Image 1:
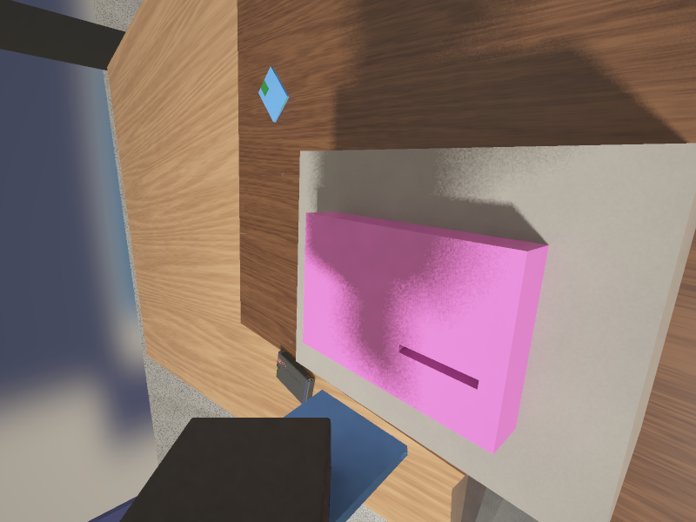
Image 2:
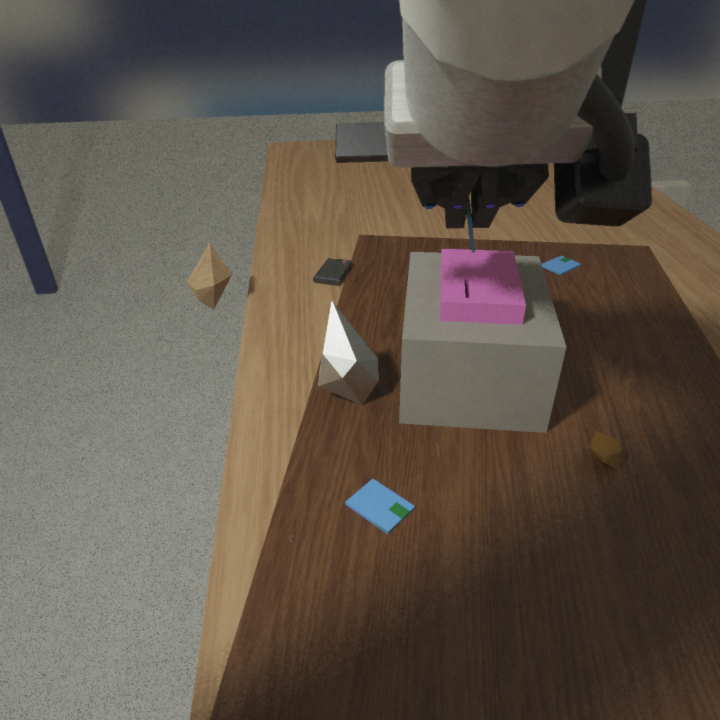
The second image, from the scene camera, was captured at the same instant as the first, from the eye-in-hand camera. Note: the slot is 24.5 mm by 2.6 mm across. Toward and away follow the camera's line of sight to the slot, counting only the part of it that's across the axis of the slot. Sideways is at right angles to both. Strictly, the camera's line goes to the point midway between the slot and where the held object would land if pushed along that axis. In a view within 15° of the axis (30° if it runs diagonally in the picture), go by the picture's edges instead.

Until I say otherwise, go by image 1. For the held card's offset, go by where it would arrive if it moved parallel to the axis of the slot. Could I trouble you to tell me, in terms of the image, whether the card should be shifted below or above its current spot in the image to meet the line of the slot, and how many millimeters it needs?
Above, 1 mm

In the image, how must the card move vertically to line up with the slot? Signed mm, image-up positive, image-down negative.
+1 mm

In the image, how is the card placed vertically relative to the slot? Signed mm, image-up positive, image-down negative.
-1 mm

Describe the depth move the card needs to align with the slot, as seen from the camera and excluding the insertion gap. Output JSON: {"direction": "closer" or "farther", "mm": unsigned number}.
{"direction": "farther", "mm": 1}

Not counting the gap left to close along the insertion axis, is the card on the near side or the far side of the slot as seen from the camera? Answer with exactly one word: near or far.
near

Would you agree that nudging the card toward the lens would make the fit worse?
Yes

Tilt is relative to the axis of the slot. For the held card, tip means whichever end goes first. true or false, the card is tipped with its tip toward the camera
true

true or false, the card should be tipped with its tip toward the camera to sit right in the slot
false

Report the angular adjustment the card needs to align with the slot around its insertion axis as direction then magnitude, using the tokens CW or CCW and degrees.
CW 2

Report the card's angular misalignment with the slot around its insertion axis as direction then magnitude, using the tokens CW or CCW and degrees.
CCW 2

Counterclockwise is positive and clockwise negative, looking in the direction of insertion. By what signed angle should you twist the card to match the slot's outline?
-2°

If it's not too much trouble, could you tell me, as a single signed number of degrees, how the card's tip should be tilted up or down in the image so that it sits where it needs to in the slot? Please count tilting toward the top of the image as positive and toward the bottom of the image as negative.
-7°

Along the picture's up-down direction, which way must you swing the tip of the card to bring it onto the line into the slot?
Downward
